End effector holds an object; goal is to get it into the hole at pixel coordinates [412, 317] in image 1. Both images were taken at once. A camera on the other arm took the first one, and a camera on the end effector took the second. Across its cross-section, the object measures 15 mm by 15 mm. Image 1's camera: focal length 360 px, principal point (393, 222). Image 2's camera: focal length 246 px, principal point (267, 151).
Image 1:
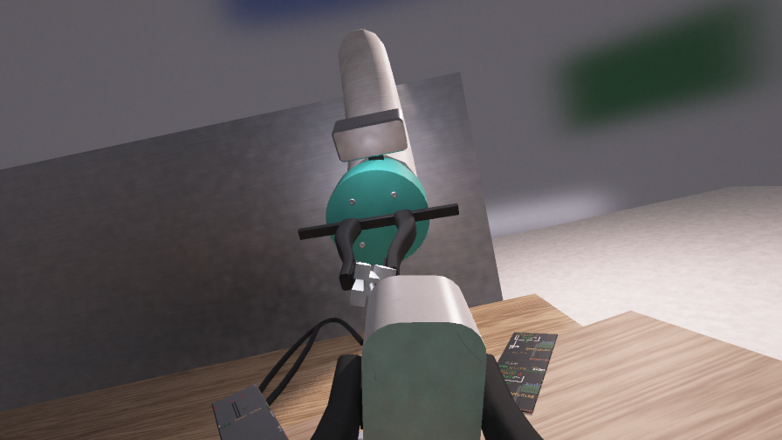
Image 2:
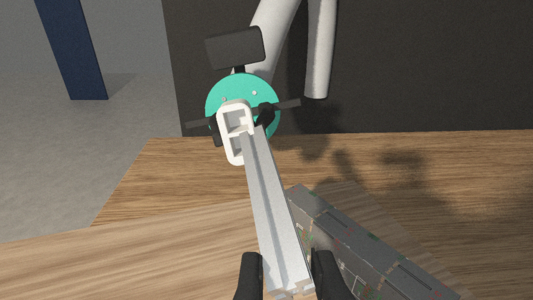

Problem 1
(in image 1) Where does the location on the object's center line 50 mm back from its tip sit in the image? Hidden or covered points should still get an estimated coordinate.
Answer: (370, 279)
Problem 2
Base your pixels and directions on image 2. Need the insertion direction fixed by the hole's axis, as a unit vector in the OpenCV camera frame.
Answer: [-0.06, -0.35, 0.94]
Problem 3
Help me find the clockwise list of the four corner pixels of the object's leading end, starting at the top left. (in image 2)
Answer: (238, 133), (261, 124), (269, 142), (247, 150)
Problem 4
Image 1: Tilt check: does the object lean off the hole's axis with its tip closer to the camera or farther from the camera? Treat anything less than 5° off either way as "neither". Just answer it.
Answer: closer
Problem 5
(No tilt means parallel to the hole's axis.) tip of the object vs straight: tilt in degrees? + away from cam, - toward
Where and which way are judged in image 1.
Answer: -21°
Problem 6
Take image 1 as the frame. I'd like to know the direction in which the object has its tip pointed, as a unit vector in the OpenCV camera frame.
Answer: [0.08, -0.10, -0.99]
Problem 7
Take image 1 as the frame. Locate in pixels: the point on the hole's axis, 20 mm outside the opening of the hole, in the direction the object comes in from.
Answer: (408, 286)
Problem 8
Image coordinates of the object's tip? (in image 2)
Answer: (254, 138)
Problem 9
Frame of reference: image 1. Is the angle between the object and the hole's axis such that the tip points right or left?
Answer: right
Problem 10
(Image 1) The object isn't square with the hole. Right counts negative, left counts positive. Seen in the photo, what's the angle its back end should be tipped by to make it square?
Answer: -4°
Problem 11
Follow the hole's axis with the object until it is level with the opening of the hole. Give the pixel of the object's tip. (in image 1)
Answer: (368, 336)
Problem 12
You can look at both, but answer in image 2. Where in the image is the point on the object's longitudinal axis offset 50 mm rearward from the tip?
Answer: (270, 200)
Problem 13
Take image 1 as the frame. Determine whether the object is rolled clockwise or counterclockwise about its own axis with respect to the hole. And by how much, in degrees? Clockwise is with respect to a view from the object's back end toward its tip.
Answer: counterclockwise, 10°
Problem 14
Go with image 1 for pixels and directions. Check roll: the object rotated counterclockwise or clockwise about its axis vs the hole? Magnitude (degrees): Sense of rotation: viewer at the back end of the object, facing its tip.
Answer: counterclockwise, 10°
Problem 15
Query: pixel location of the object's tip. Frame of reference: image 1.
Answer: (373, 287)
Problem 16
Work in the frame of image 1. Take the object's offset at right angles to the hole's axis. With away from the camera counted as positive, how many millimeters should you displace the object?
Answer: -6 mm
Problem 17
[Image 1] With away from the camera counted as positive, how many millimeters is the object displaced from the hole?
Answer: 6 mm
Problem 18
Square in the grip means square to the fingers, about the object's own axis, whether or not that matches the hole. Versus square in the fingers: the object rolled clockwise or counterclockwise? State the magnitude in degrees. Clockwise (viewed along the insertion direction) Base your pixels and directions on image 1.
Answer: counterclockwise, 18°
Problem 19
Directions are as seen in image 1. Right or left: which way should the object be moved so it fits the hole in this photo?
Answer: right
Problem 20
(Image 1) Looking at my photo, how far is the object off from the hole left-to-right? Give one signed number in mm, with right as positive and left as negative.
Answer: -12 mm
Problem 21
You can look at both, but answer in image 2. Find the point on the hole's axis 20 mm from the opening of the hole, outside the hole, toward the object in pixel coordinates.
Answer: (234, 128)
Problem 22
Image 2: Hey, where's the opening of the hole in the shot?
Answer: (236, 121)
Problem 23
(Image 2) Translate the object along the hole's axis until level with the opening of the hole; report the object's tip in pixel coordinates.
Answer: (253, 125)
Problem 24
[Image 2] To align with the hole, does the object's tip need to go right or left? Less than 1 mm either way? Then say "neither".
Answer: left
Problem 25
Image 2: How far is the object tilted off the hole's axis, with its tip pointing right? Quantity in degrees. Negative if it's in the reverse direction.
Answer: -8
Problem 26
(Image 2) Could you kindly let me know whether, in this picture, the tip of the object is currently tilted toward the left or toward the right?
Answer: The tip is tilted toward the left.
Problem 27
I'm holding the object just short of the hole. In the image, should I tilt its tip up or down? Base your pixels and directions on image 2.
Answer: Down
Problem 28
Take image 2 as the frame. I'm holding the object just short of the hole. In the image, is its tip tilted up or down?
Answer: Up
